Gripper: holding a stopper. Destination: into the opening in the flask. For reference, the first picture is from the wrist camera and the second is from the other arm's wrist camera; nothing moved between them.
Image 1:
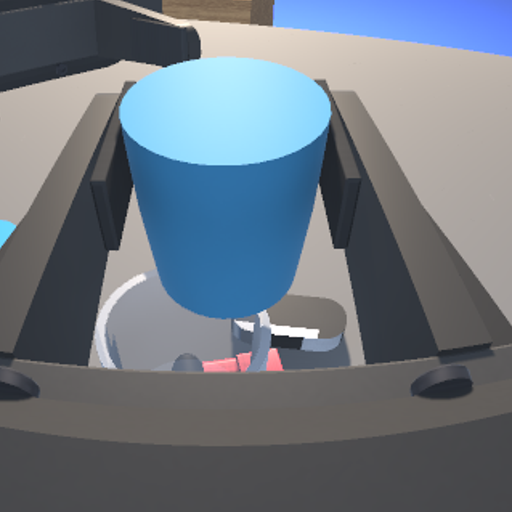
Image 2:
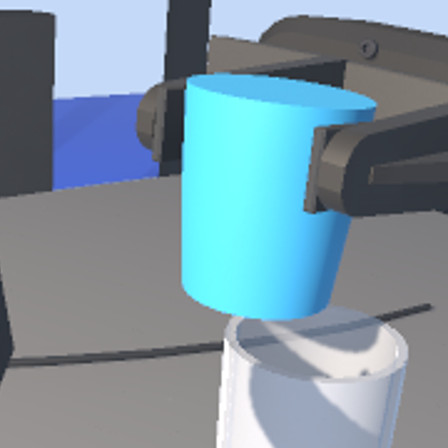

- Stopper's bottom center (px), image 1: (227, 263)
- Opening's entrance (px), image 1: (182, 328)
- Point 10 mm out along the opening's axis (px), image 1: (180, 299)
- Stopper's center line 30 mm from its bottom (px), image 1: (225, 149)
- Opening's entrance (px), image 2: (317, 338)
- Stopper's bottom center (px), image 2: (256, 288)
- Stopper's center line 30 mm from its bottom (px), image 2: (275, 140)
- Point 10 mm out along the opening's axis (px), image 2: (323, 293)
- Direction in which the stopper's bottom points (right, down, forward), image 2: [-0.11, 0.90, 0.41]
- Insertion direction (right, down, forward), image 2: [-0.07, 0.91, 0.42]
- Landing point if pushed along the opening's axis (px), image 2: (252, 336)
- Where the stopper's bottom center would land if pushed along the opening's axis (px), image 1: (226, 294)
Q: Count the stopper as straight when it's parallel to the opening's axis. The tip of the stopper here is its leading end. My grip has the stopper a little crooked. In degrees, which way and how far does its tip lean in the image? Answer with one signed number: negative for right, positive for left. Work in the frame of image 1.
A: -2°
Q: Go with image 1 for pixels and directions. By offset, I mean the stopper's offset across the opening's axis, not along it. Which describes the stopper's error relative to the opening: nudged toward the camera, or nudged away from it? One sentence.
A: It's nudged away from the camera.
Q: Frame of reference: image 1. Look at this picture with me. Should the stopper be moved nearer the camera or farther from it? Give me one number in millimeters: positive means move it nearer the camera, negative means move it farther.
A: +9.4 mm
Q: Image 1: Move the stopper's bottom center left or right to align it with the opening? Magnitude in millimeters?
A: Left, 9.8 mm
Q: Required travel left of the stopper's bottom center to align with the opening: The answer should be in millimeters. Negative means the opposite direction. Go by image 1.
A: 9.8
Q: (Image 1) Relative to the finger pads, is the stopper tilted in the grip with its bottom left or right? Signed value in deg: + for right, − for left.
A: 0
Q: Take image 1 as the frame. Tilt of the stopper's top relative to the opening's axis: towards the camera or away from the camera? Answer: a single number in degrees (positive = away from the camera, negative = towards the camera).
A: -1
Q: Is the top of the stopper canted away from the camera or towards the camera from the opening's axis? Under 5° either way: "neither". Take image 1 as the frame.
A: neither
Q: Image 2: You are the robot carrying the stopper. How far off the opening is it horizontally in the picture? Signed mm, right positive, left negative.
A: -13.3 mm
